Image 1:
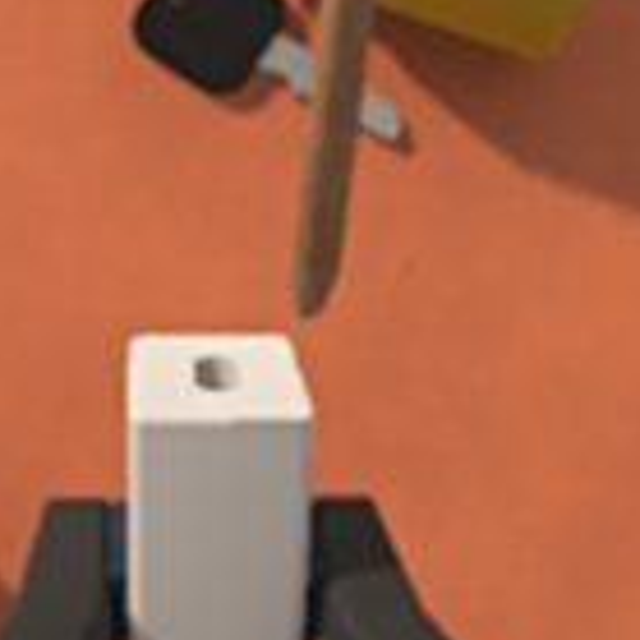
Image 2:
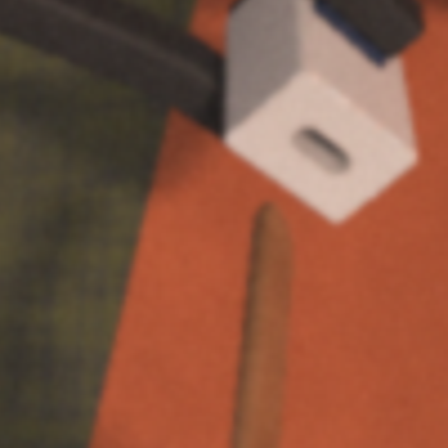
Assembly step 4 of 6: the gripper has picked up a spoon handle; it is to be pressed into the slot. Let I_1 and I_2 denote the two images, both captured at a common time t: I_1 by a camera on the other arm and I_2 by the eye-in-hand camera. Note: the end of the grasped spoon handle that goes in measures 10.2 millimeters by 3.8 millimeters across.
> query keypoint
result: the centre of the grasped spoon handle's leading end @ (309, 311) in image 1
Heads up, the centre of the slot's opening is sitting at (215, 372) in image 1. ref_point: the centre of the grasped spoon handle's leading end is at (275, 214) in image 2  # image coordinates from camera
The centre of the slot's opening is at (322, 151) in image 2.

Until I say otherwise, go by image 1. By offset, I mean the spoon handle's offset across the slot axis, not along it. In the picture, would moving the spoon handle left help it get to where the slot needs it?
Yes
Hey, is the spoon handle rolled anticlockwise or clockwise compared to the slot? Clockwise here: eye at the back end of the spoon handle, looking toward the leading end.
clockwise
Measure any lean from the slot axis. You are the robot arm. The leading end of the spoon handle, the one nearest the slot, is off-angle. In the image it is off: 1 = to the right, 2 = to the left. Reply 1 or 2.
2
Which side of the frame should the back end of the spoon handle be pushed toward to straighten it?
Left
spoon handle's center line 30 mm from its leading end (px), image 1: (345, 32)
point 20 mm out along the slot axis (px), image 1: (218, 193)
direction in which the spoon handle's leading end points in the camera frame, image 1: [-0.10, 0.97, 0.24]
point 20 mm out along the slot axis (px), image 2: (328, 237)
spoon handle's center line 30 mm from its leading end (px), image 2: (262, 366)
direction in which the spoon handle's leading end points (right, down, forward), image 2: [0.12, -0.75, 0.66]
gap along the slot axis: 7.3 mm
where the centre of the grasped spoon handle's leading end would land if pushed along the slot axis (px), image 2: (274, 184)
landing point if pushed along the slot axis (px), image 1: (307, 374)
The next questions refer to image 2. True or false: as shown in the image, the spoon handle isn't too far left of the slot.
False
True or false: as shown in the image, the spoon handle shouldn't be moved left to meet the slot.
True
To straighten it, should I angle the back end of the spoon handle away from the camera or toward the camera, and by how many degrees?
Toward the camera, 4 degrees
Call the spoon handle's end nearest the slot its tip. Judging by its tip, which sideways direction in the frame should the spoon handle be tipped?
Left
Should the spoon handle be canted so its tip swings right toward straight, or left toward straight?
Left
